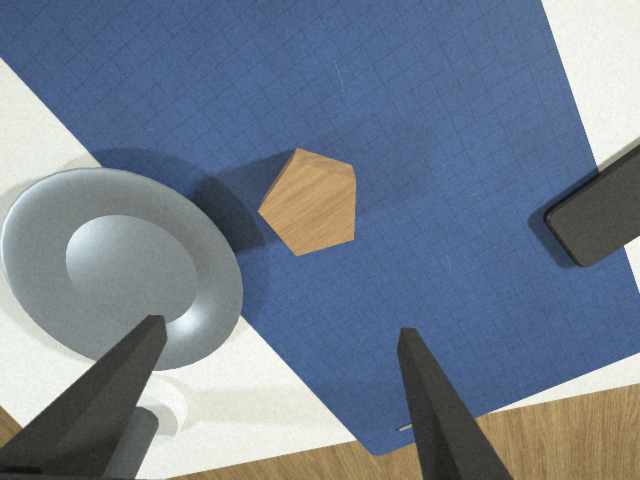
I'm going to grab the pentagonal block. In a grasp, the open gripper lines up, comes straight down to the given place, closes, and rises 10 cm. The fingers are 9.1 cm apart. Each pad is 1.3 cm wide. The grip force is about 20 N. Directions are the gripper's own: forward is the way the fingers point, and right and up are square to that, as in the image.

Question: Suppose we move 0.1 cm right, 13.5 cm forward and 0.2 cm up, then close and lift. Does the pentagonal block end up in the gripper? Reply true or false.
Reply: true

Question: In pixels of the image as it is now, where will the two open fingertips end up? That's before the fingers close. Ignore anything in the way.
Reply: (240, 204) and (365, 211)

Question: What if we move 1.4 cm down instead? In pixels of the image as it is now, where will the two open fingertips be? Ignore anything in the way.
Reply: (170, 355) and (393, 365)

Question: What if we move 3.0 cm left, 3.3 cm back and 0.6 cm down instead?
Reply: (29, 405) and (321, 418)
